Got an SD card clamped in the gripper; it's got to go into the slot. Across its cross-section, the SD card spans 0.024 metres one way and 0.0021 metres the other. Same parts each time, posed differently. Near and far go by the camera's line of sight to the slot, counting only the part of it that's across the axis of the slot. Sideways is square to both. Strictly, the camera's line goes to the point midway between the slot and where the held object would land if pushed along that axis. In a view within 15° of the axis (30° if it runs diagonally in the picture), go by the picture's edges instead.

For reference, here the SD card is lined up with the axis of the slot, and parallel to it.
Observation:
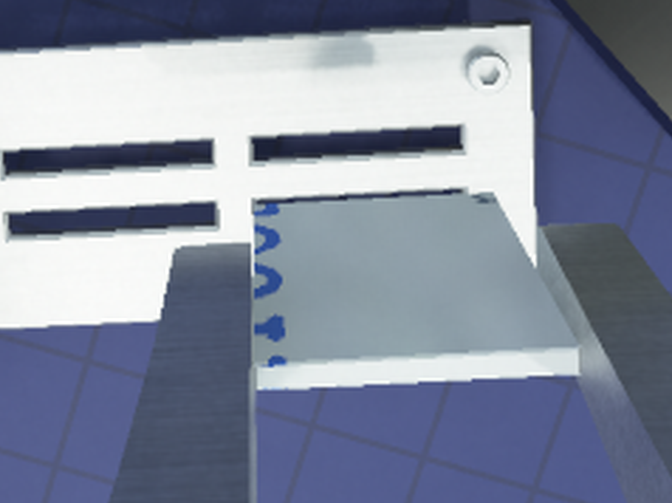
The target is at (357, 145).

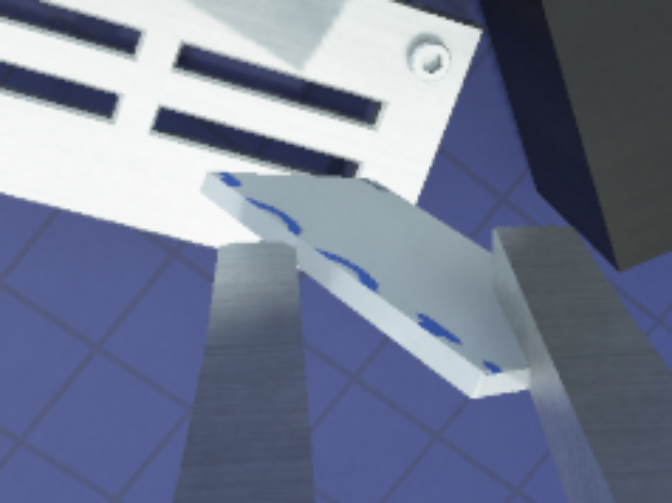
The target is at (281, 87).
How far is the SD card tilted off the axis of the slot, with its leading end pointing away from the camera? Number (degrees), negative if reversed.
-23.4

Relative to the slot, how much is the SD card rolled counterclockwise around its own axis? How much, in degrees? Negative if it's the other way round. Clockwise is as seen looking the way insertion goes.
-0.7

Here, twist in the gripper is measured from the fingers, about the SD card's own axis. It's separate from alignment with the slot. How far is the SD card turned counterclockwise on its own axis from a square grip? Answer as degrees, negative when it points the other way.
-30.0

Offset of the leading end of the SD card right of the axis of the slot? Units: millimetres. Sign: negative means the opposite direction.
-4.3
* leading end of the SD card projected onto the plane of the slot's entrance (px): (253, 113)
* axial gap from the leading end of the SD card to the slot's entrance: 20.0 mm

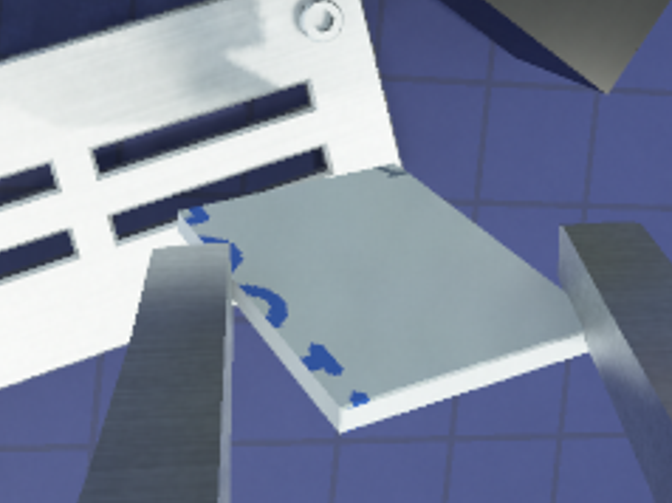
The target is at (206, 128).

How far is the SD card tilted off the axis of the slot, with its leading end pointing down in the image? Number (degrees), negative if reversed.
-9.1

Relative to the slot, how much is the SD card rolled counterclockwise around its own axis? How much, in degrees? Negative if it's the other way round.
-10.8

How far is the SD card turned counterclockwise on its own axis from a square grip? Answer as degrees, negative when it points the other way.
-3.3

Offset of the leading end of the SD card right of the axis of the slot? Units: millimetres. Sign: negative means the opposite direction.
5.6
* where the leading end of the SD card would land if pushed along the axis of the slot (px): (255, 156)
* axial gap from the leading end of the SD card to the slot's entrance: 14.3 mm

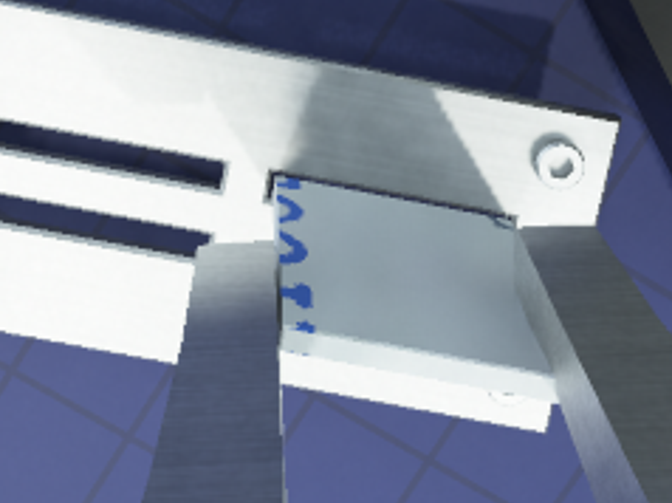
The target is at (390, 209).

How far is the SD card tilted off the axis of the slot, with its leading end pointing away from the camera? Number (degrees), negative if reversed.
0.0

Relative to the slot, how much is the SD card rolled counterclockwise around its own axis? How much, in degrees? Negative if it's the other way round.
0.0

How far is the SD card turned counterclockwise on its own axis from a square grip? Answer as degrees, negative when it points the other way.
-14.3

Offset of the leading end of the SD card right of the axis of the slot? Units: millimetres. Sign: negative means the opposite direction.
0.2
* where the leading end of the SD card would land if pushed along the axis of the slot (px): (390, 206)
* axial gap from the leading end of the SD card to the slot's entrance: 0.1 mm

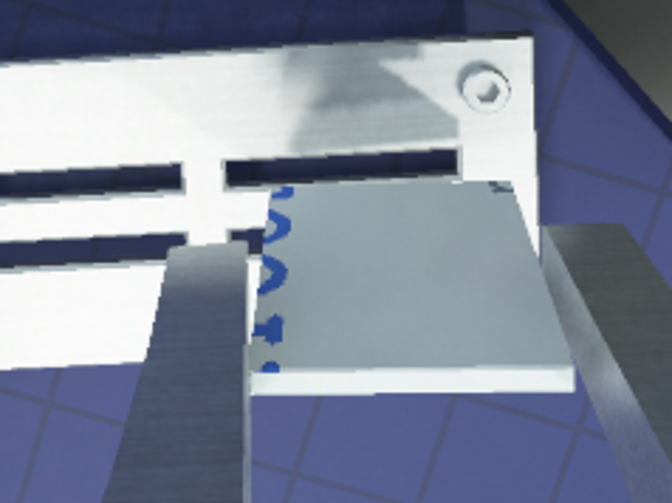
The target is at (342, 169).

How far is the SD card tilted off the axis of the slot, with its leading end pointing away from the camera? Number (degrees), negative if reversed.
-3.8

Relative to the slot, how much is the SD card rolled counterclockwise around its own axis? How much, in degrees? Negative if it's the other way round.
0.0

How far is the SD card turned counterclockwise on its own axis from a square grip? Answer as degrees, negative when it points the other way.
0.2

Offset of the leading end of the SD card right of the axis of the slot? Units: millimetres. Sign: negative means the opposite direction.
4.2
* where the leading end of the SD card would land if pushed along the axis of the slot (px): (382, 169)
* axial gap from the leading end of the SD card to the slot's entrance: 6.8 mm
